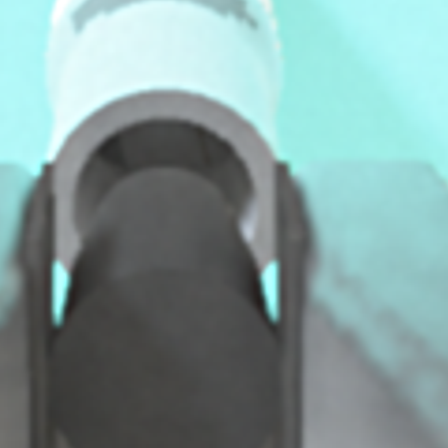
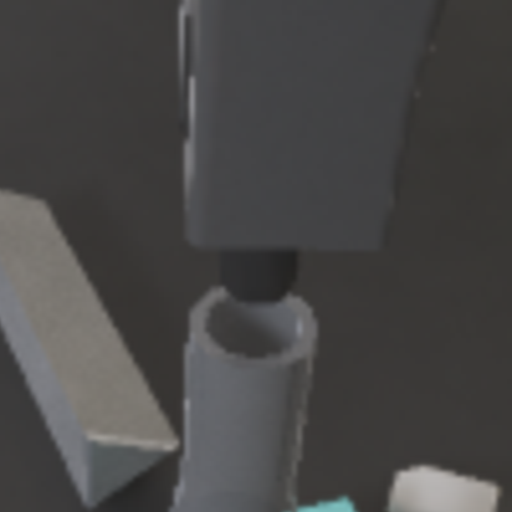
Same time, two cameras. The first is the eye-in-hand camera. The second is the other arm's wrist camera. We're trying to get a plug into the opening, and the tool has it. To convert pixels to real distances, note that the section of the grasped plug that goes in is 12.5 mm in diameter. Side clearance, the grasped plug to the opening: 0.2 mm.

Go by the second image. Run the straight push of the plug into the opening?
Yes. It's lined up and straight, so guide it straight in.
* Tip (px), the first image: [164, 238]
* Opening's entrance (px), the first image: [164, 207]
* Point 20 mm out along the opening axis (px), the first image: [164, 293]
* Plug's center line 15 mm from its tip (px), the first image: [165, 306]
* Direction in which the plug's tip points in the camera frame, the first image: [0.06, -0.25, 0.97]
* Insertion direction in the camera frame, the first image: [0.06, -0.24, 0.97]
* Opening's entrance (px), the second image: [253, 324]
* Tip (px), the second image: [257, 279]
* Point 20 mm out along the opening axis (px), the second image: [264, 205]
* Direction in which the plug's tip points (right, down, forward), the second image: [-0.02, 0.65, 0.76]
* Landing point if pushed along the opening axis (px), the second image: [253, 324]
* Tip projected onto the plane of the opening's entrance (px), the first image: [164, 207]
